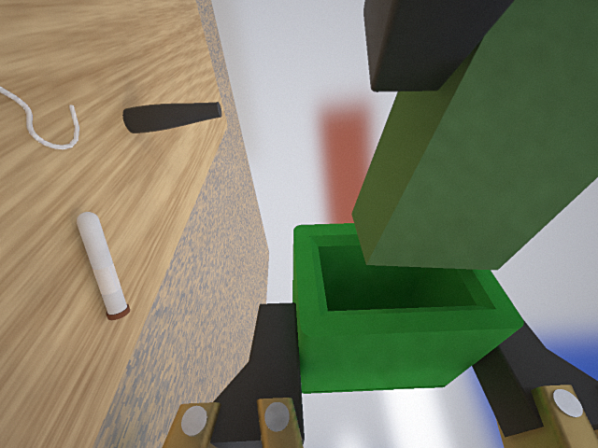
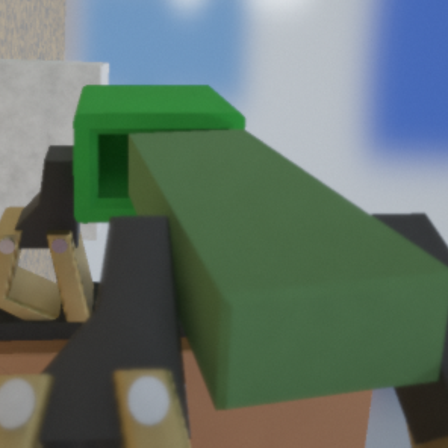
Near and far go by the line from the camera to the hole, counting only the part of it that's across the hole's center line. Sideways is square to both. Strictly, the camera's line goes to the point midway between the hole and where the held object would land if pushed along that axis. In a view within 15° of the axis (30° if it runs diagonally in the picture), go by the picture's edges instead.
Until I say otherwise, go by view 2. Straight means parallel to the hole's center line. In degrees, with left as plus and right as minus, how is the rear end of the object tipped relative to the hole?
-6.5°

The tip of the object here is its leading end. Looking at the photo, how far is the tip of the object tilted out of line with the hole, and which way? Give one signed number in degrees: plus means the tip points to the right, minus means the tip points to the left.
-6.5°

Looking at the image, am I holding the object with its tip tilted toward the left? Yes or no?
Yes

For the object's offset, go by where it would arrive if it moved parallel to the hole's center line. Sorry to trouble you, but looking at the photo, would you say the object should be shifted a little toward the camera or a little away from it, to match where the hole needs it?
away

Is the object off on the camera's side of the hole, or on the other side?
the camera's side

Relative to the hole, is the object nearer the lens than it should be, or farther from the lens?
Nearer

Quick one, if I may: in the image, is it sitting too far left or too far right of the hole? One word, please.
right

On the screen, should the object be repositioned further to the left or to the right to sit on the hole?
It should be repositioned further to the left.

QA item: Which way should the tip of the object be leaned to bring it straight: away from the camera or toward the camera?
The tip should be leaned 2.6° away from the camera.
